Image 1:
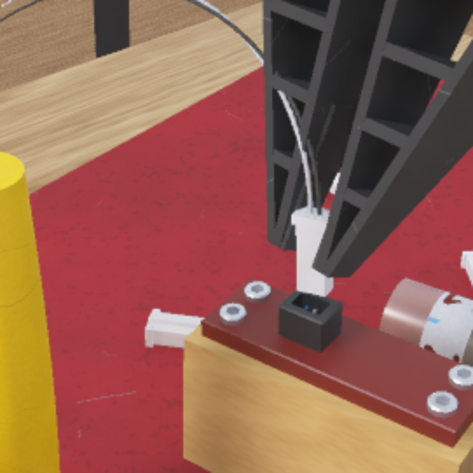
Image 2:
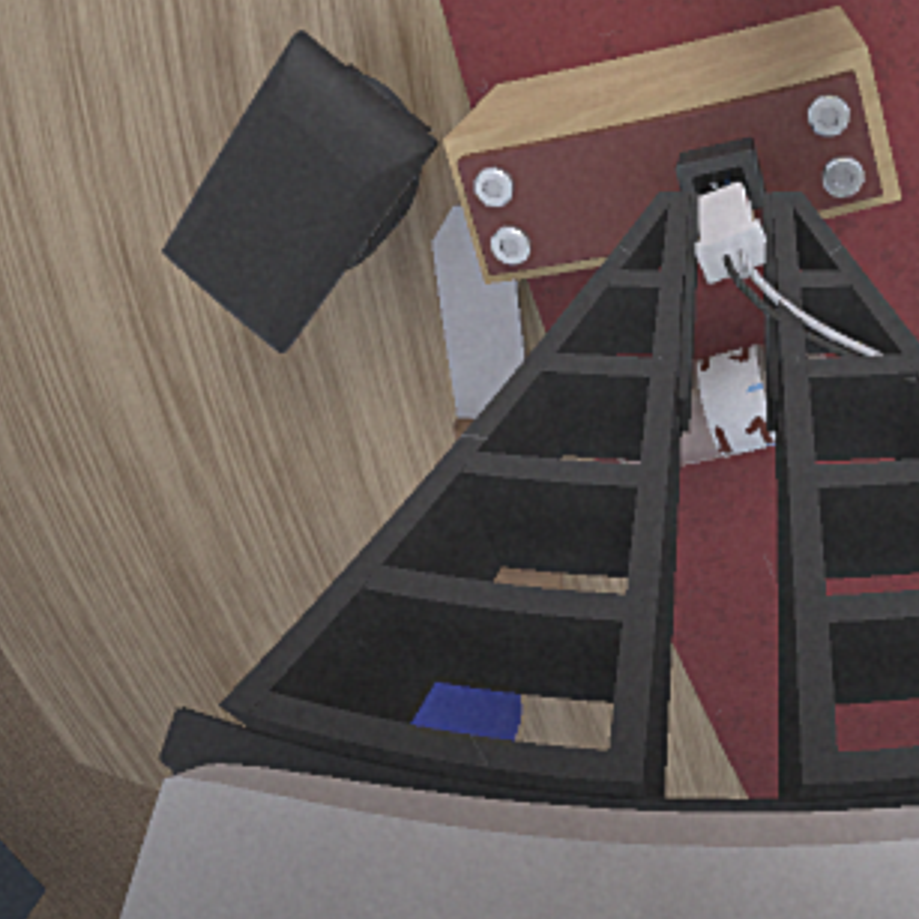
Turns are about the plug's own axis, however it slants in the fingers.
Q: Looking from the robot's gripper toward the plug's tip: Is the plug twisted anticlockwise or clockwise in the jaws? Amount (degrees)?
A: Anticlockwise, 21.3°

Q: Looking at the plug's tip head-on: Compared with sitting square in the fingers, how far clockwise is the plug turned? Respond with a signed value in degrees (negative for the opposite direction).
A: 21.3

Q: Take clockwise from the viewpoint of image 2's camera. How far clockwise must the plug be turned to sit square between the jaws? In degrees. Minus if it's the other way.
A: 21.3

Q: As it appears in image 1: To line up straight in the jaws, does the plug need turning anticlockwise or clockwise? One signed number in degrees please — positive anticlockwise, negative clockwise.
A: -21.3
